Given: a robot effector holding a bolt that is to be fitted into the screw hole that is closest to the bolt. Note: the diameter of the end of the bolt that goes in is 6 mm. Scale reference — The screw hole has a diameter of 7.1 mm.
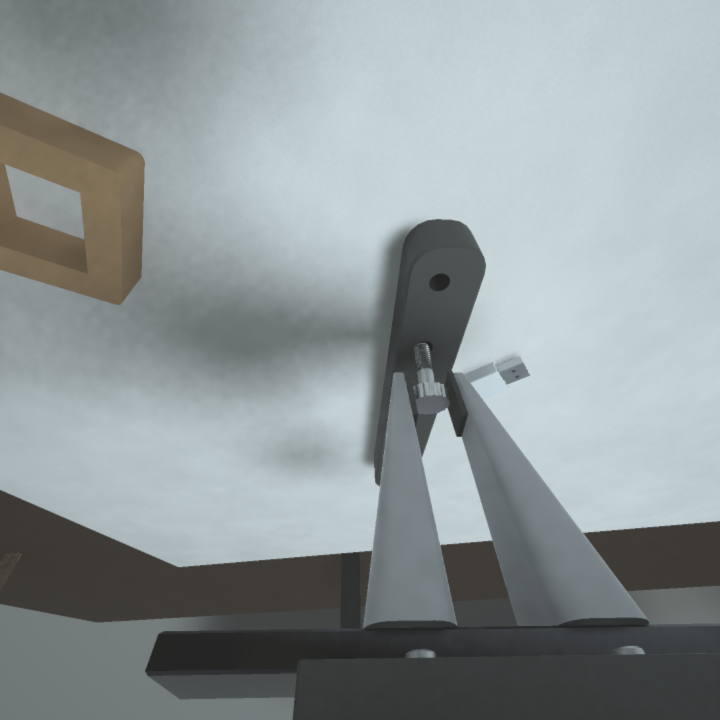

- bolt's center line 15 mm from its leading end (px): (426, 378)
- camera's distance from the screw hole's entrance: 14.4 cm

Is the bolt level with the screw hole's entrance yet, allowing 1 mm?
yes
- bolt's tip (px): (421, 347)

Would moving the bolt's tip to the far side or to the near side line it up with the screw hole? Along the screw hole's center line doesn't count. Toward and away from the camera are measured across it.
far side
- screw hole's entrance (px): (423, 347)

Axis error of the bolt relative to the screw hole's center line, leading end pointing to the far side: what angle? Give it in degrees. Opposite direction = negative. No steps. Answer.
-7

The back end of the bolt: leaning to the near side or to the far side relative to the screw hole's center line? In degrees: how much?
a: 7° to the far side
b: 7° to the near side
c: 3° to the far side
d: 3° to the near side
a
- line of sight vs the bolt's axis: 52°
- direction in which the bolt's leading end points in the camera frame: [-0.01, -0.81, 0.59]
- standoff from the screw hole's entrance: 0.5 mm
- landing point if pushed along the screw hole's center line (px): (421, 346)
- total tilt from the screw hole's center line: 7°
